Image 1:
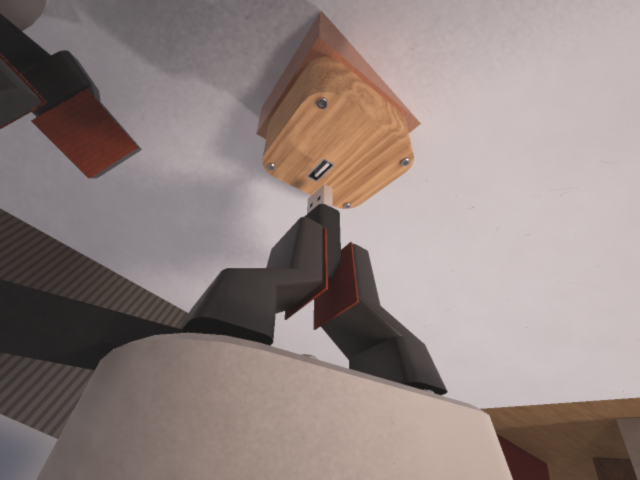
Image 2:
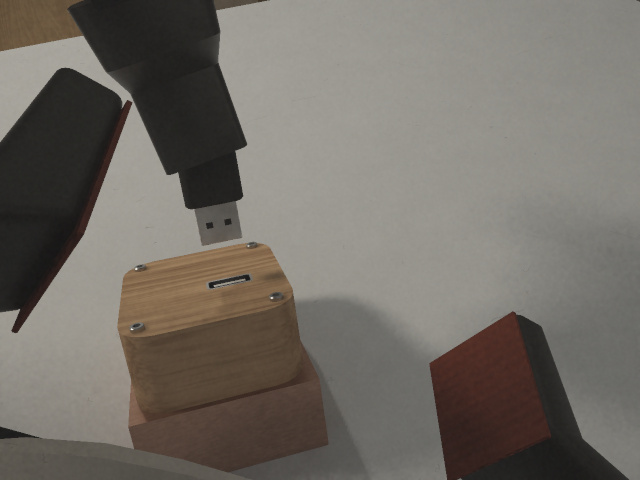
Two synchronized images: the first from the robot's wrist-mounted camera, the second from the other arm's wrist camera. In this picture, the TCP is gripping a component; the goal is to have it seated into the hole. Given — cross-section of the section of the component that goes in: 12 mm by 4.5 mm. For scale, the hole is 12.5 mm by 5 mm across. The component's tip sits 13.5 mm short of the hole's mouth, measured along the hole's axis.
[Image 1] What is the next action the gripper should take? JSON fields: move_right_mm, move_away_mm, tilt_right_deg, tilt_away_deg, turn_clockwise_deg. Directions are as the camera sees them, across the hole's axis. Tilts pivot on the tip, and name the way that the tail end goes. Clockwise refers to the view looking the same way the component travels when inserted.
{"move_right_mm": 0.0, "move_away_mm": 0.0, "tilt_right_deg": 0, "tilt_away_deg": 0, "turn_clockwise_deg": 0}
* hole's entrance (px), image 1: (320, 170)
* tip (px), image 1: (319, 193)
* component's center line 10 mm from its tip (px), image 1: (319, 212)
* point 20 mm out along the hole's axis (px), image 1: (319, 205)
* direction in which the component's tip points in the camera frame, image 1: [0.01, -0.85, 0.52]
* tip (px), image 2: (221, 239)
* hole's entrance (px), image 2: (229, 281)
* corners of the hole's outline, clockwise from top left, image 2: (208, 282), (248, 274), (251, 280), (209, 289)
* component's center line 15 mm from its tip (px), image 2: (212, 190)
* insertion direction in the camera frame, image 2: [0.12, 0.93, 0.34]
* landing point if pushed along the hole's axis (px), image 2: (229, 281)
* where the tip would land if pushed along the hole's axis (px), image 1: (320, 170)
